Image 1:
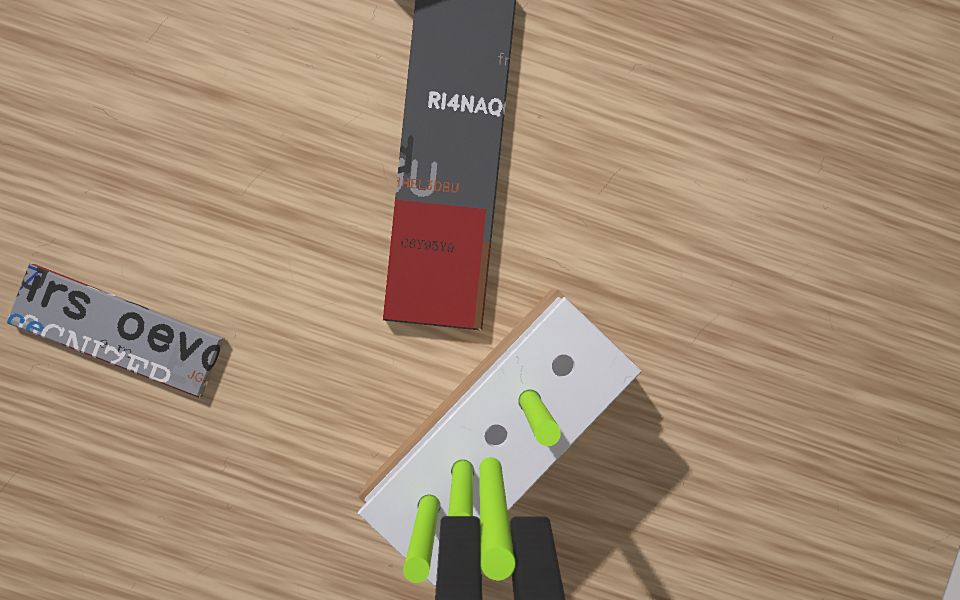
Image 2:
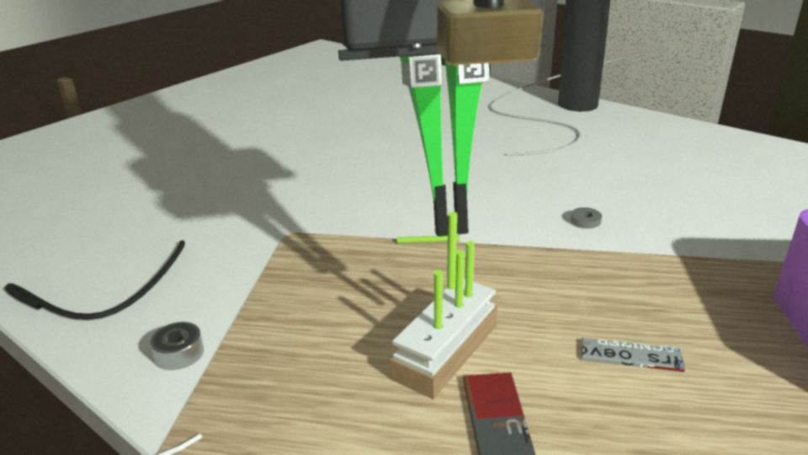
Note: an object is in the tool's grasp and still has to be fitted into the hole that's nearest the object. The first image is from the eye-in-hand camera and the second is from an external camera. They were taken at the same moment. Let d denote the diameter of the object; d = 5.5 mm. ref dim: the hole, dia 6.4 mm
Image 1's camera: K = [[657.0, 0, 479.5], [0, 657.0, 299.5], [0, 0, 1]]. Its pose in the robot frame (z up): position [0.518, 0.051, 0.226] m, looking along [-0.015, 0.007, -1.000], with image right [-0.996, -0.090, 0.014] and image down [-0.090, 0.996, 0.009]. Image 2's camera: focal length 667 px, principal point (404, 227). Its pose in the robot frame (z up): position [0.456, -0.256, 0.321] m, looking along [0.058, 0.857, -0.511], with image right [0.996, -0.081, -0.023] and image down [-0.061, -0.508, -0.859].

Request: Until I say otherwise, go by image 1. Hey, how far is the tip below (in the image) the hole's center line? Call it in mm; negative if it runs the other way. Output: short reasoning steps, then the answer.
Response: Tip at (490, 468), hole at (496, 436)
Gap along the axis ≈ 19.8 mm
Pushed straight in, it lands at (488, 449)
Its miss has a component of 13.1 px toward the bottom of the picture
Scale that way ≈ 3.63 px/mm
Offset = 13.1 / 3.63 = 3.6 mm
So: +3.6
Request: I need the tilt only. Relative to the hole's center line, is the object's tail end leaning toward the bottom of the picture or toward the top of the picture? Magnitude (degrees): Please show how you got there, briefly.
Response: Tip at (490, 468)
50 mm back along its center line: (497, 553)
If it were straight, that would be at (499, 546)
The difference has a component of 6.9 px toward the bottom of the picture
At about 5.91 px/mm, that's 6.9 / 5.91 = 1.2 mm
Its tail end leans asin(1.2 / 50) = 1° that way, so its tip points toward the top of the picture
So: Down, 1 deg
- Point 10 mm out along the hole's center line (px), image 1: (497, 444)
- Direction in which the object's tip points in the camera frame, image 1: [-0.01, -0.03, 1.00]
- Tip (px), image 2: (451, 287)
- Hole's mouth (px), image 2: (448, 315)
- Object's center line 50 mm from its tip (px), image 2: (452, 219)
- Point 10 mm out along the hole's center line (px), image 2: (448, 303)
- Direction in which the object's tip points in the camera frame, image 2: [0.02, 0.87, 0.49]
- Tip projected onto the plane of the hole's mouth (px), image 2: (450, 311)
